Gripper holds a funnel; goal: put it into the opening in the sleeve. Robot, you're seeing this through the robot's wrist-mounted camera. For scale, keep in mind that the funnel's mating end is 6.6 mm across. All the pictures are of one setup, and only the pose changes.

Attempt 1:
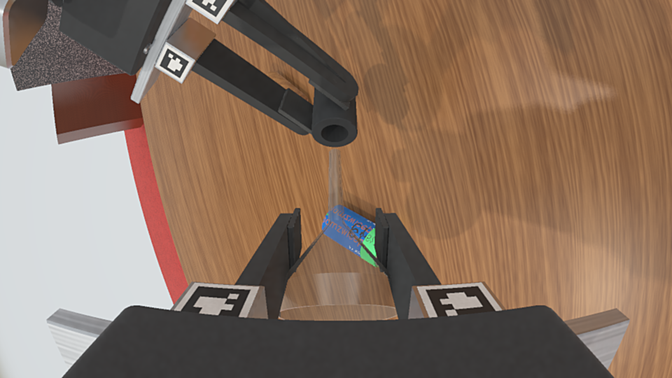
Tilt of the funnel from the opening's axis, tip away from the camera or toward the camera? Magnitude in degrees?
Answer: 0°
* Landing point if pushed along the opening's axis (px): [334, 136]

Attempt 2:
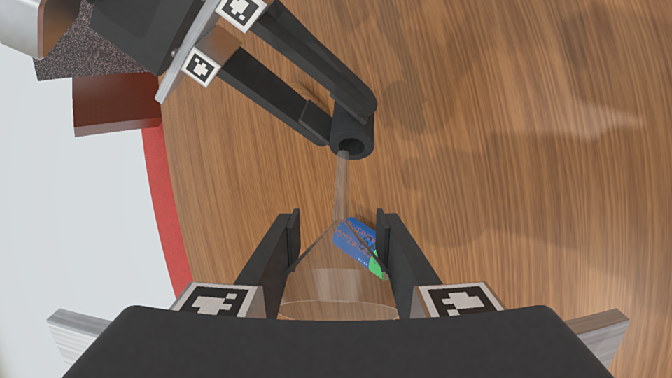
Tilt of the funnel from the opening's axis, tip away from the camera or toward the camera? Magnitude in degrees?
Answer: 0°
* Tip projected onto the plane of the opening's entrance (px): [344, 141]
